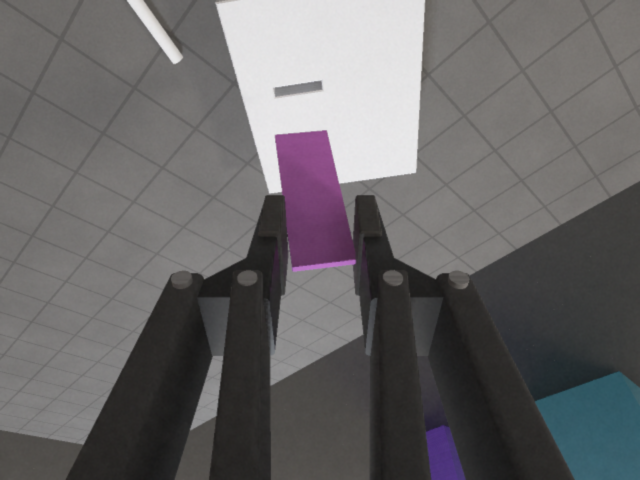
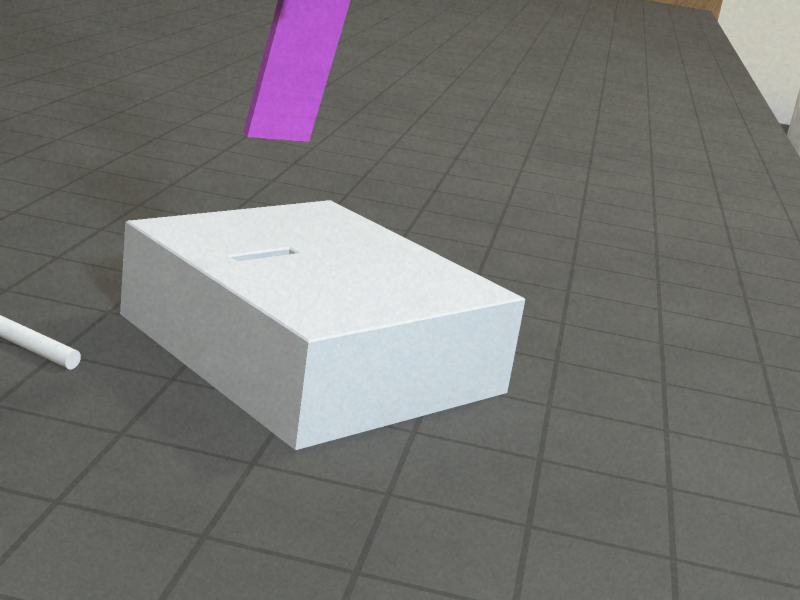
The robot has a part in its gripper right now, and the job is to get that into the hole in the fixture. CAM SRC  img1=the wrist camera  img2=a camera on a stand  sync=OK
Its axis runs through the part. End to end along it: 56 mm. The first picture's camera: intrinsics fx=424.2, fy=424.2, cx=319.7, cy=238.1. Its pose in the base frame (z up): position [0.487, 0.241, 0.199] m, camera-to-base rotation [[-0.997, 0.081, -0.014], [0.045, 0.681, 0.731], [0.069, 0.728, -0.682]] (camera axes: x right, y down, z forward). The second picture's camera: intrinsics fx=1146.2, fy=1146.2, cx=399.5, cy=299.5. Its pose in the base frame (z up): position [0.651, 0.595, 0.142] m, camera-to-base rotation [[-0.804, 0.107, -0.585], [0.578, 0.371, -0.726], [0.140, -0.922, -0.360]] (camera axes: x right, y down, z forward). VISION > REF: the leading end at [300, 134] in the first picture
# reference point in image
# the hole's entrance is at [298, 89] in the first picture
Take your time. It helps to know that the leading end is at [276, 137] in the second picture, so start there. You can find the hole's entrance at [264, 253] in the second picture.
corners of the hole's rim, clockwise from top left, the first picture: [272, 88], [321, 80], [322, 90], [274, 97]
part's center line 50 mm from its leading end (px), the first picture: [321, 249]
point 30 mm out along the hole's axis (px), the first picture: [300, 128]
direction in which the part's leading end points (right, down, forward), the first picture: [-0.15, -0.83, 0.54]
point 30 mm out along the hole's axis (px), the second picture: [274, 152]
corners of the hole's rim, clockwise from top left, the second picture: [229, 255], [289, 247], [298, 252], [237, 260]
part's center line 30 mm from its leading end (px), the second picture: [305, 34]
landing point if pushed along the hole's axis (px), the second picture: [264, 253]
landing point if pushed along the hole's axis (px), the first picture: [297, 89]
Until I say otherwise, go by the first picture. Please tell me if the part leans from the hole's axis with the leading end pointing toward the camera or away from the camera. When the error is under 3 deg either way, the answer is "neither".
toward
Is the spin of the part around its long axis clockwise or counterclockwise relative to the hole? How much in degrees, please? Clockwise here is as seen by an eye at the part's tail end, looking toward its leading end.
clockwise, 7 deg
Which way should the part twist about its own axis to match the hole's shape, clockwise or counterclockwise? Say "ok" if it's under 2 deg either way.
counterclockwise
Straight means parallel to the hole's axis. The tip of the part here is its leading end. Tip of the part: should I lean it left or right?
Right.
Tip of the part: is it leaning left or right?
Left.
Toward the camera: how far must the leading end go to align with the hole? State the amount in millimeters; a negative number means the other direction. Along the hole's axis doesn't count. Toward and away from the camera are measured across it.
0.0
